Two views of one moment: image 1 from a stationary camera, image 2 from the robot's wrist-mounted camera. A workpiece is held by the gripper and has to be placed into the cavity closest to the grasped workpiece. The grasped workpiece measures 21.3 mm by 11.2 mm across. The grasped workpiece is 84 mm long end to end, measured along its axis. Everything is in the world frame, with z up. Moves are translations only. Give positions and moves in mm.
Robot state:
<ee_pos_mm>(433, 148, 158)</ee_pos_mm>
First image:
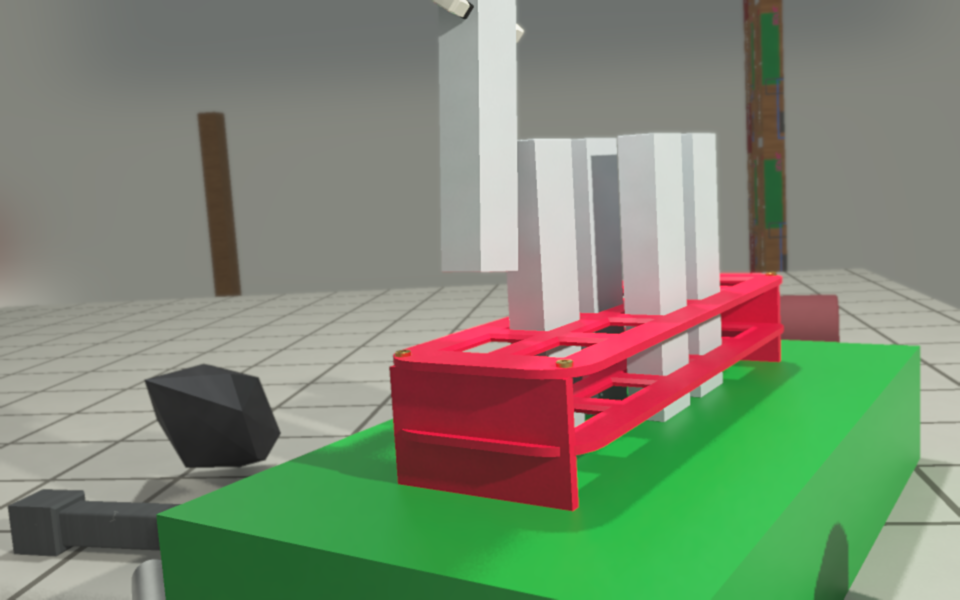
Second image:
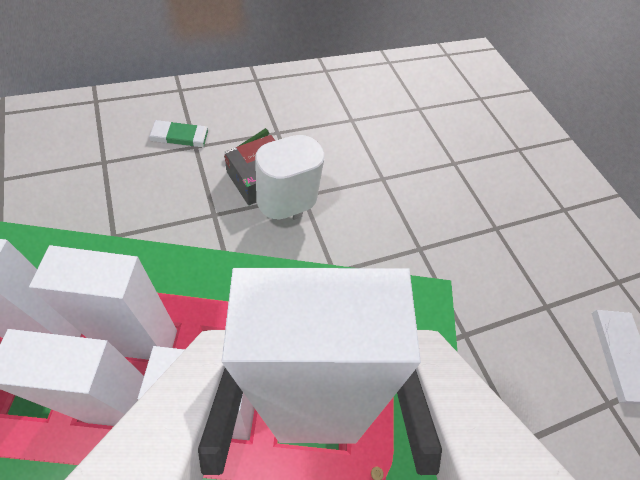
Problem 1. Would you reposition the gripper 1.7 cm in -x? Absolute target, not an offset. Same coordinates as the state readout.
(416, 148, 158)
